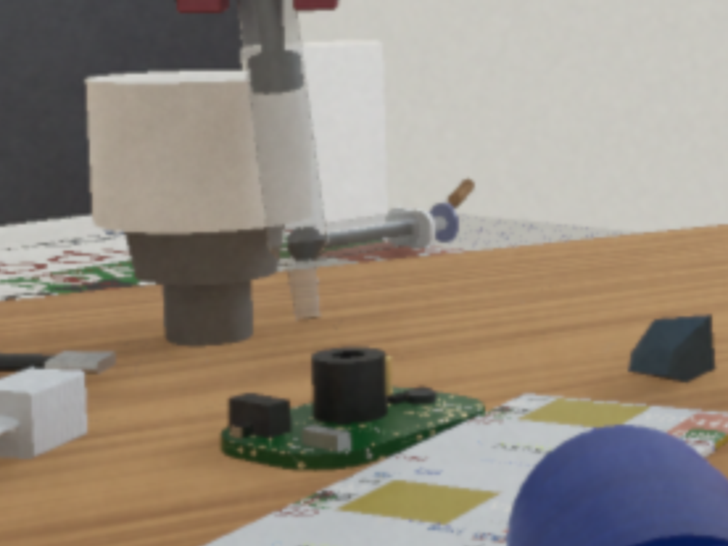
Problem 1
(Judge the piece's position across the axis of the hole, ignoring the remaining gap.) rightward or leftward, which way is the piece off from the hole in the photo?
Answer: leftward
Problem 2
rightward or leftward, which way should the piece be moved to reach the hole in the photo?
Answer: rightward
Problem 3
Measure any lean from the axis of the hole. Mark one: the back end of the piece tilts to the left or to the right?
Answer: left
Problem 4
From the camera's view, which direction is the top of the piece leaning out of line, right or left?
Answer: Left
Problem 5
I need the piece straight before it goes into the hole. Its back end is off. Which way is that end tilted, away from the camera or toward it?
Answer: Away from the camera.
